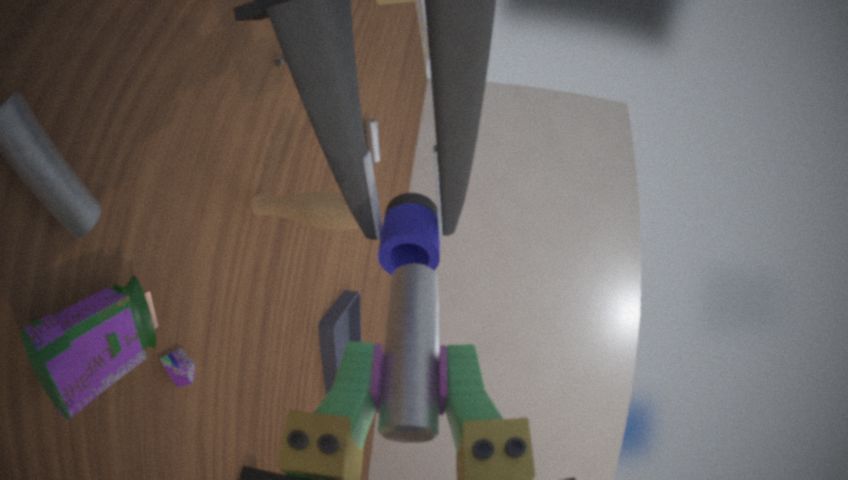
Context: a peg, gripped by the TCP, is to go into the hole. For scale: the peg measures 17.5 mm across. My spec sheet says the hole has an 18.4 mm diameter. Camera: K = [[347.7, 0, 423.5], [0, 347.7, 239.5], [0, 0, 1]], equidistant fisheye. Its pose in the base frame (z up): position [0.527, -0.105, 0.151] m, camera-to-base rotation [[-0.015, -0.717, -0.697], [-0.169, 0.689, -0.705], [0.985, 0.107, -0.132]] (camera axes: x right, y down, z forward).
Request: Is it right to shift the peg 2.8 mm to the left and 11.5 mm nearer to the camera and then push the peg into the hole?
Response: No. That move goes the wrong way. Tilt the peg's rear end 3 deg nearer to the camera, pivoting on its leading end. Shift the peg 2.8 mm to the left and 11.5 mm further from the camera. Then push it straight in.
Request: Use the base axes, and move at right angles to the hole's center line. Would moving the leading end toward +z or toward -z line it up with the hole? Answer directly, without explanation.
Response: -z
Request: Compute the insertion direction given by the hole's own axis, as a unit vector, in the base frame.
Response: [-0.06, -0.99, -0.15]
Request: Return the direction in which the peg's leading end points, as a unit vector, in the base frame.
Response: [0.00, -0.99, -0.15]
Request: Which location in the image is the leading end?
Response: (414, 276)
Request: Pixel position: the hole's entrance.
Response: (408, 258)
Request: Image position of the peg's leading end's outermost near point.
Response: (415, 263)
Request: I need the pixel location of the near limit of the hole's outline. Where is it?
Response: (409, 243)
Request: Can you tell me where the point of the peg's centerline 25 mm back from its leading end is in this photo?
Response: (412, 334)
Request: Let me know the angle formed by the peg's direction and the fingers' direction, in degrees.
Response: 3
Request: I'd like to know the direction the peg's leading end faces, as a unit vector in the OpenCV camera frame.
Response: [0.02, -0.69, 0.72]
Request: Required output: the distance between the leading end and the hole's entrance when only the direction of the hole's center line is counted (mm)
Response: 21.4
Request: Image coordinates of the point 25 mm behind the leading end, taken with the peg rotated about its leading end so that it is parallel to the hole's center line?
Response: (412, 332)
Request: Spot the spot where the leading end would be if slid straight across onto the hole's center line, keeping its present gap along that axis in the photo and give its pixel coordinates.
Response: (406, 295)
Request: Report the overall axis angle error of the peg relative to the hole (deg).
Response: 3
